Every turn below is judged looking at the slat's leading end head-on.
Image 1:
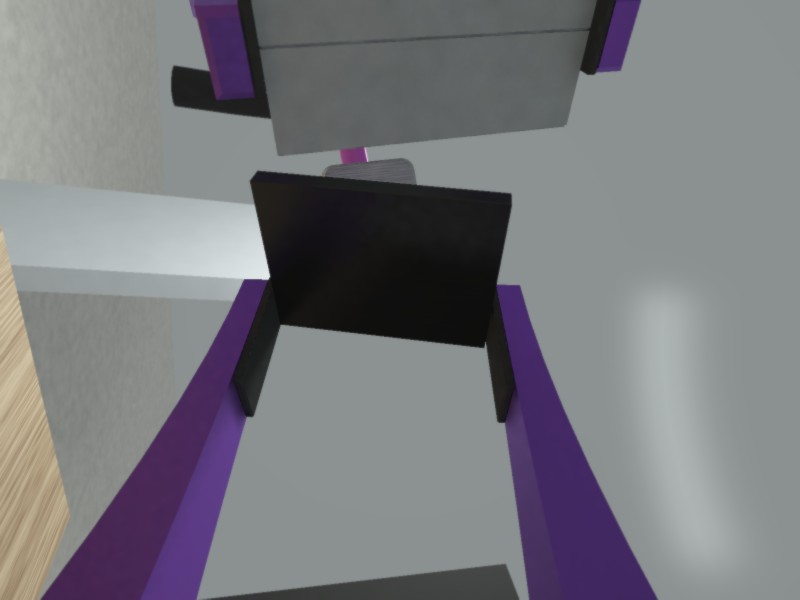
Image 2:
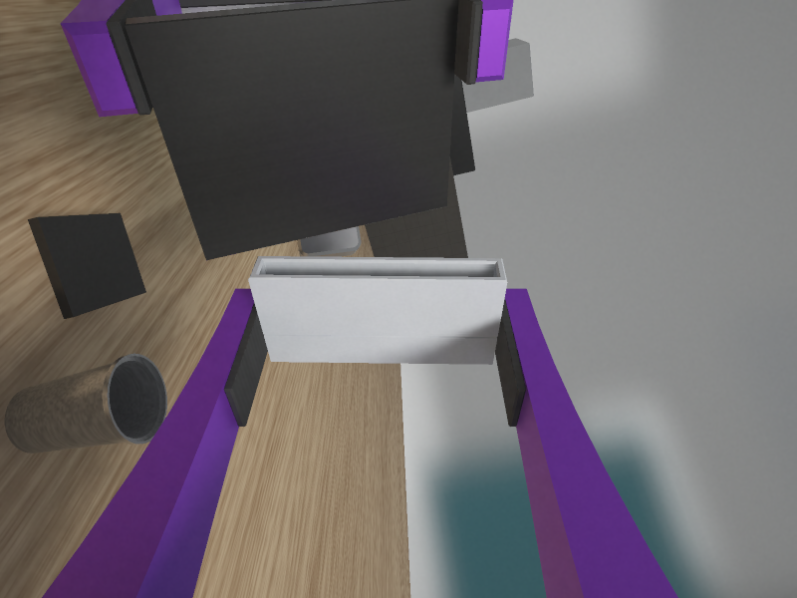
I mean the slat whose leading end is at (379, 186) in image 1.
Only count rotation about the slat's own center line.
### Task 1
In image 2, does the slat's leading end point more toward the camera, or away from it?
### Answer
Away
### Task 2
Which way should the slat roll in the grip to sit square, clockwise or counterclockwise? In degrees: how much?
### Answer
7° counterclockwise
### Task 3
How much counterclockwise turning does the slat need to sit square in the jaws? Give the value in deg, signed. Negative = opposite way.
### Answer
7
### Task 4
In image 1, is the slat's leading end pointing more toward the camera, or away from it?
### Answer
Toward
